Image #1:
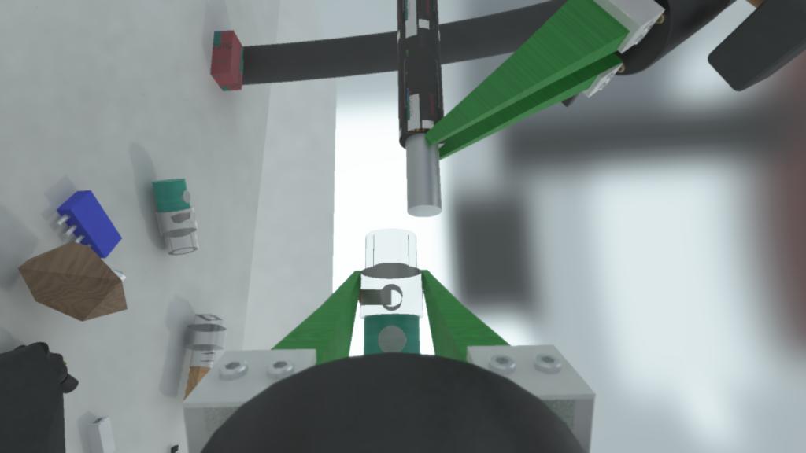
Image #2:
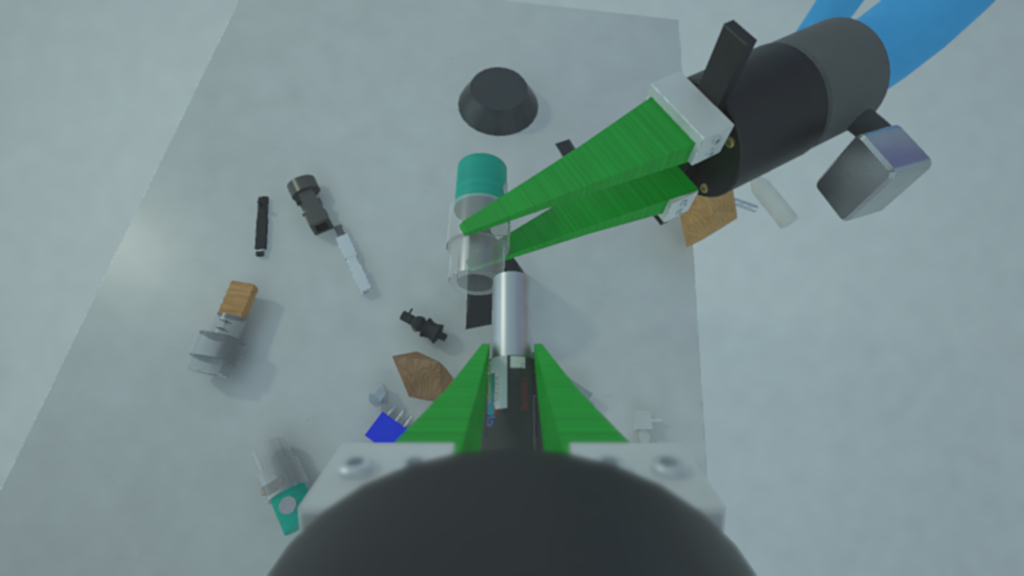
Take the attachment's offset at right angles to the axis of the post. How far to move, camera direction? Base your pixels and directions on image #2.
15.5 mm toward the camera.
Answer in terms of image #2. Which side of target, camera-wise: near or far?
Far.
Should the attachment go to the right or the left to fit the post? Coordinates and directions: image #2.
It should go to the right.
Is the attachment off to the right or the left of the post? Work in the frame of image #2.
It's off to the left.
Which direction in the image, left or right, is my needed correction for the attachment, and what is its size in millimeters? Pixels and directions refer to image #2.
Right, 15.0 mm
